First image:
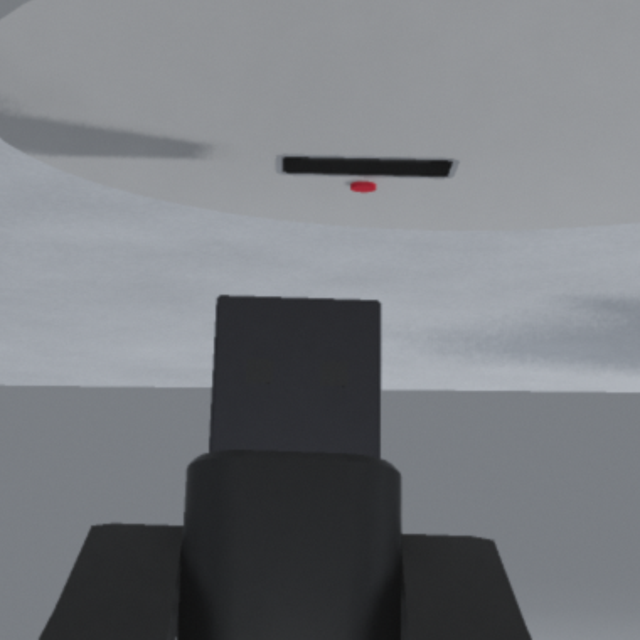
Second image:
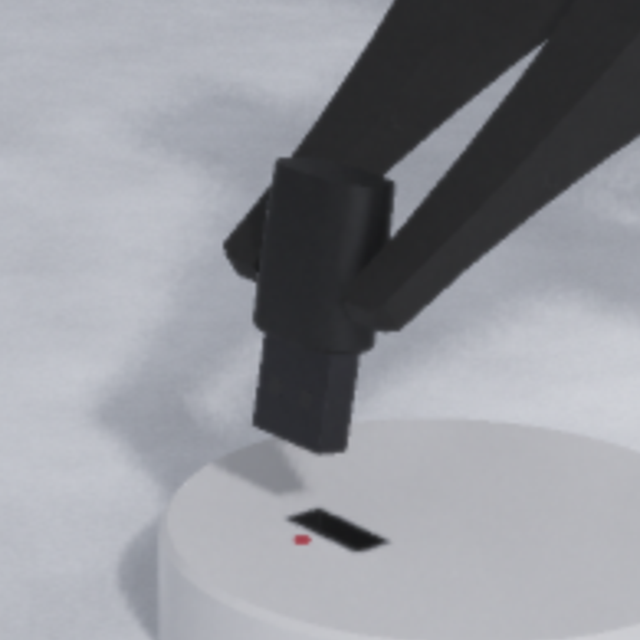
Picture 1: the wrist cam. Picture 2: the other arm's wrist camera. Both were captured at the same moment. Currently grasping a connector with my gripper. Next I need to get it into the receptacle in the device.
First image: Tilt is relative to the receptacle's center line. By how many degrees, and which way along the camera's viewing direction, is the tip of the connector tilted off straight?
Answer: 9° away from the camera
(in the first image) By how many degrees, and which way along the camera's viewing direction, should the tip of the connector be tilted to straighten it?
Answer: 9° toward the camera
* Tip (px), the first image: (298, 306)
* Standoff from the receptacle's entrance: 10.2 mm
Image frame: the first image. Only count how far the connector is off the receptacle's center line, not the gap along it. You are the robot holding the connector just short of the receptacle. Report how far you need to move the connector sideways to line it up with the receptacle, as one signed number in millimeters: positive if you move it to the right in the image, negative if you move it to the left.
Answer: +4.8 mm
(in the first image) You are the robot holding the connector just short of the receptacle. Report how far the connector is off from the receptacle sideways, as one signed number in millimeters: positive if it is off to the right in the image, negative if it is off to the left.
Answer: -4.8 mm
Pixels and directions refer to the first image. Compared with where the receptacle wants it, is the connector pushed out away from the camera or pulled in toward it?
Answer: Pushed out
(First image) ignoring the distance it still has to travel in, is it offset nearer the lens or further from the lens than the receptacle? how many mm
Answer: further from the lens, 2.0 mm
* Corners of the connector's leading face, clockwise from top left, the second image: (250, 426), (280, 423), (347, 453), (317, 456)
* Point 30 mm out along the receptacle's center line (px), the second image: (344, 281)
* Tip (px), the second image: (298, 439)
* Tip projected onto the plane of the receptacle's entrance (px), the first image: (301, 172)
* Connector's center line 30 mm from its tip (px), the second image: (334, 182)
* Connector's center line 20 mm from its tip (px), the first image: (290, 582)
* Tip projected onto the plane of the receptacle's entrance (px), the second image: (296, 521)
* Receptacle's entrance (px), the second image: (337, 530)
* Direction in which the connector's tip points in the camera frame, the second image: [-0.15, 0.96, 0.25]
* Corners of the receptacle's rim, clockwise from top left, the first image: (282, 155), (453, 159), (447, 177), (282, 173)
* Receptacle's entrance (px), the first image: (366, 166)
